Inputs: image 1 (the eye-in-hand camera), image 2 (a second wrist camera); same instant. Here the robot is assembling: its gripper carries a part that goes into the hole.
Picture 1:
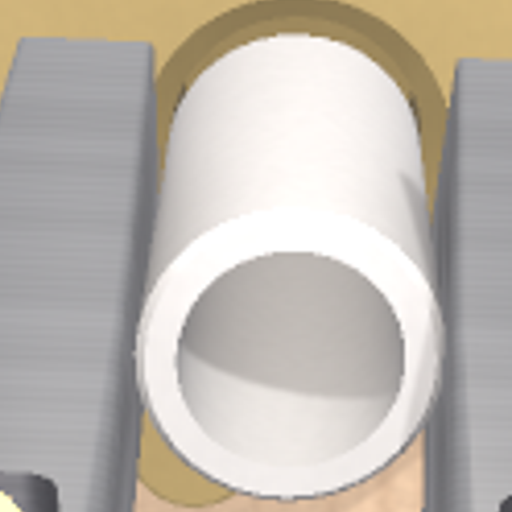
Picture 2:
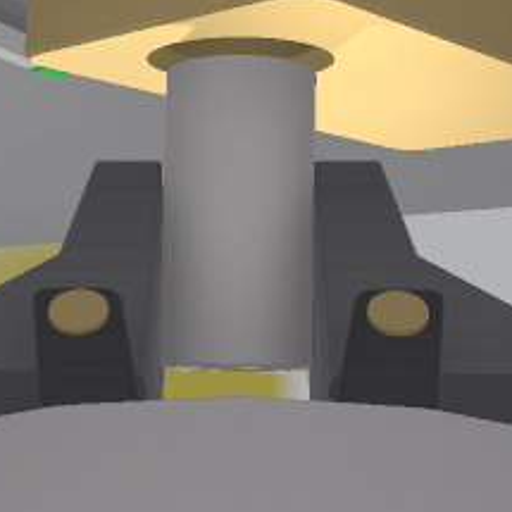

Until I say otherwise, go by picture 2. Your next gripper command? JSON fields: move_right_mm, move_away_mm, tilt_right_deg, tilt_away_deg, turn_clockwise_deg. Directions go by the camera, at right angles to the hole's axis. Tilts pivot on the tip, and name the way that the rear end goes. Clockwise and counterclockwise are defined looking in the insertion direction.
{"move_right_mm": -0.1, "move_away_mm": 0.1, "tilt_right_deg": 1, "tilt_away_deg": 2, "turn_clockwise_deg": 0}
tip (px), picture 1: (294, 156)
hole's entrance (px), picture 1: (296, 148)
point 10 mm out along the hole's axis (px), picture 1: (293, 205)
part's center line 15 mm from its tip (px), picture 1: (292, 258)
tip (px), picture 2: (241, 75)
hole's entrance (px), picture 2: (240, 60)
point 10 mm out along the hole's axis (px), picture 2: (239, 168)
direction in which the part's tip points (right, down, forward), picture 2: [0.02, -1.00, 0.08]
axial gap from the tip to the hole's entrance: 0.0014 m
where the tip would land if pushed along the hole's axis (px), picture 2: (241, 60)
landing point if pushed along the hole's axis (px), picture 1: (294, 149)
